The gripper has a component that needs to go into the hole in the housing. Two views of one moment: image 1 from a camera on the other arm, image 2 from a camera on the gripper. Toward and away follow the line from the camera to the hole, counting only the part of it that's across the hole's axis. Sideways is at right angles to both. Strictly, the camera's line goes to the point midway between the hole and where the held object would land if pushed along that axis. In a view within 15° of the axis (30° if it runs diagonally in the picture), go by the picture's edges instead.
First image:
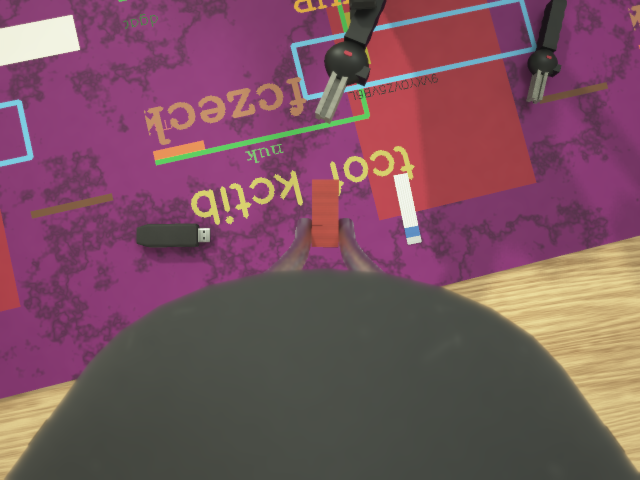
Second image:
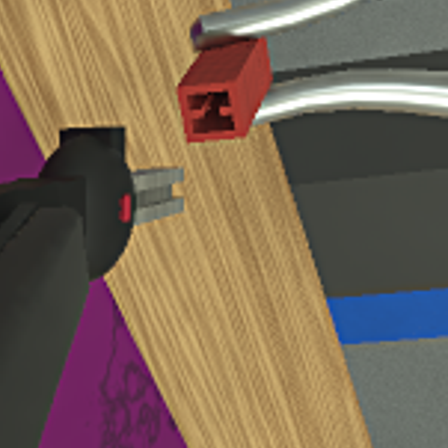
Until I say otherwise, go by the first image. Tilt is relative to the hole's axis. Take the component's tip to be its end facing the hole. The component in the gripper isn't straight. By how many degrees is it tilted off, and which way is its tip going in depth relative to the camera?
6°, tip toward the camera

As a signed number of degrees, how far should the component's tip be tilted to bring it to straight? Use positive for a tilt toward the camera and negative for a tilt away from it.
-6°

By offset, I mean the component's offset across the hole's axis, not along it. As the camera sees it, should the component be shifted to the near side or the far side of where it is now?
the near side

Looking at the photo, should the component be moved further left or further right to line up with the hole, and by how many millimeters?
Further right, 1 mm

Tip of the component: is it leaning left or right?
Left.
